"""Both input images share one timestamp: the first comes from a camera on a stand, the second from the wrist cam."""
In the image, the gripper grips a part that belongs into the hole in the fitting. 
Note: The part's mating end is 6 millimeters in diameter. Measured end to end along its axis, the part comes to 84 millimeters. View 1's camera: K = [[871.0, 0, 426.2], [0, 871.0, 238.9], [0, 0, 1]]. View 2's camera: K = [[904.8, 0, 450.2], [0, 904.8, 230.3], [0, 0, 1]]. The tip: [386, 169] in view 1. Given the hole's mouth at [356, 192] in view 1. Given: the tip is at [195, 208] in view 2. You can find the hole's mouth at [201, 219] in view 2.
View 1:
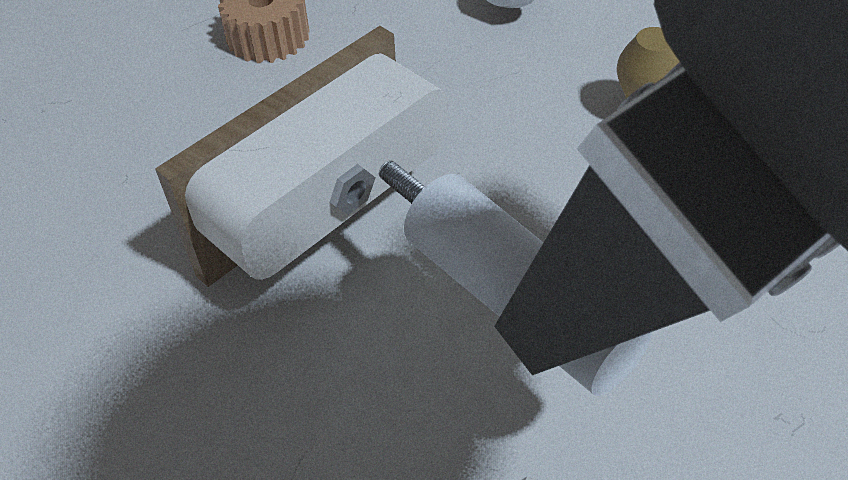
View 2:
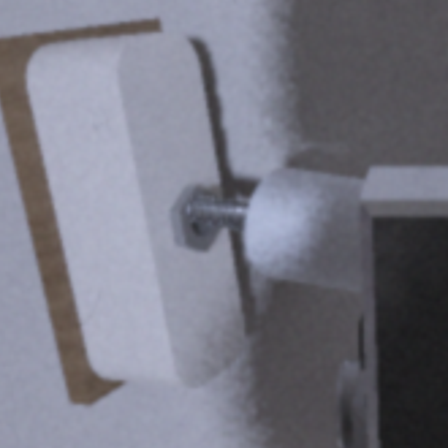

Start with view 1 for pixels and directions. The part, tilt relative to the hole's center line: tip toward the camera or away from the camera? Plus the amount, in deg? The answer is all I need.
away, 6.0°
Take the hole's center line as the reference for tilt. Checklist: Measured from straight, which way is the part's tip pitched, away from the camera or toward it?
The tip is pitched 6.0° away from the camera.
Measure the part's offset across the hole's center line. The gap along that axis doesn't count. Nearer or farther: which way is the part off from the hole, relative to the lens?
Nearer
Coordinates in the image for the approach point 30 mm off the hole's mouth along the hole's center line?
[432, 248]
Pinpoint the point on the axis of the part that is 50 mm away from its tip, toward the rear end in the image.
[513, 273]
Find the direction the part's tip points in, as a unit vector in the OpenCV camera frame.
[-0.64, -0.55, 0.54]
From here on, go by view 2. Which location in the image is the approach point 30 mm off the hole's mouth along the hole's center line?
[318, 221]
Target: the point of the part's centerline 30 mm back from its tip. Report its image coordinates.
[318, 228]
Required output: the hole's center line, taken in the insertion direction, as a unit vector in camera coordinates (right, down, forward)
[-0.92, -0.02, 0.39]
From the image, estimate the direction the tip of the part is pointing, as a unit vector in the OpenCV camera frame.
[-0.90, -0.14, 0.41]
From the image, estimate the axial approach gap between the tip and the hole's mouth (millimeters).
7.6 mm
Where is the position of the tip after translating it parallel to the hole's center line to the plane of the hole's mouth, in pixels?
[166, 208]
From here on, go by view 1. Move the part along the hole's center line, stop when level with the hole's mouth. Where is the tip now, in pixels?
[367, 155]
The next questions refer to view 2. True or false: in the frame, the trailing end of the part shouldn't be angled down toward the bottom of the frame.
True
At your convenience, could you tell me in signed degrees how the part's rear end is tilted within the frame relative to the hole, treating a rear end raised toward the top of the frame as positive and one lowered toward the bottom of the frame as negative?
-6.8°
